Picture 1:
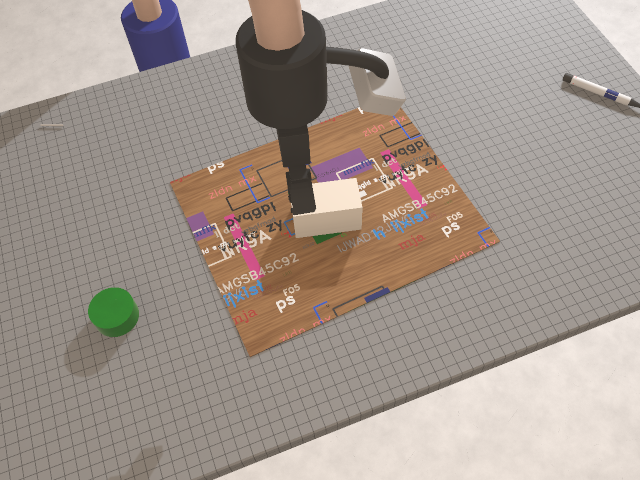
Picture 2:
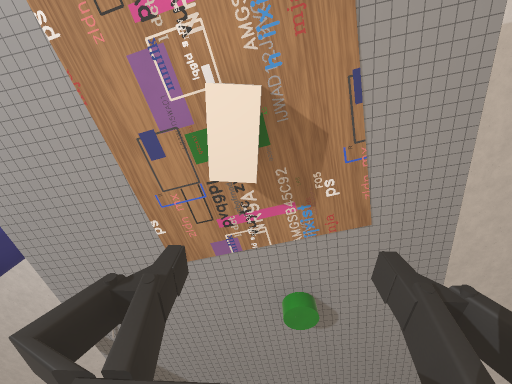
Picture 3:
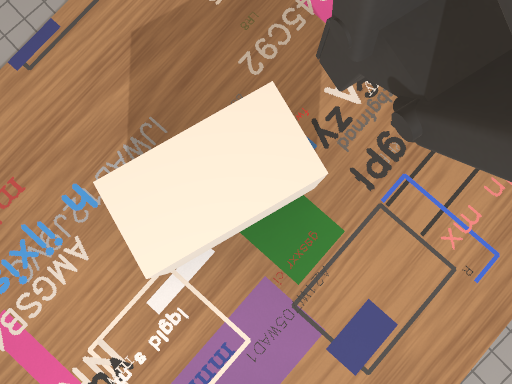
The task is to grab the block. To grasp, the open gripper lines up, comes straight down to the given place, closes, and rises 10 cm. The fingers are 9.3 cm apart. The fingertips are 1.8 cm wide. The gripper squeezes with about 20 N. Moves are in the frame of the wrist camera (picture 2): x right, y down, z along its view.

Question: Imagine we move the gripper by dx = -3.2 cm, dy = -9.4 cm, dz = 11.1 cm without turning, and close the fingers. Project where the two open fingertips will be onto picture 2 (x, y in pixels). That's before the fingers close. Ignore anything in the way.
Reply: (188, 130) and (282, 132)

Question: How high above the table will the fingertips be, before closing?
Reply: 2.3 cm

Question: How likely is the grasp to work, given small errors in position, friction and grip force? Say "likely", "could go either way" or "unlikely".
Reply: likely

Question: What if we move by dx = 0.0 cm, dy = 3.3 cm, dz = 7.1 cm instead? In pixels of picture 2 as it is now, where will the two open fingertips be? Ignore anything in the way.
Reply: (213, 274) and (328, 278)

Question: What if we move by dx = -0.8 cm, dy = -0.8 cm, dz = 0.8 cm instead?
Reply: (176, 240) and (351, 245)

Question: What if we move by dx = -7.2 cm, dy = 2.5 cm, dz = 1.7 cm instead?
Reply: (70, 293) and (231, 299)

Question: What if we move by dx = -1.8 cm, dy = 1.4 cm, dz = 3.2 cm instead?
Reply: (173, 265) and (319, 270)
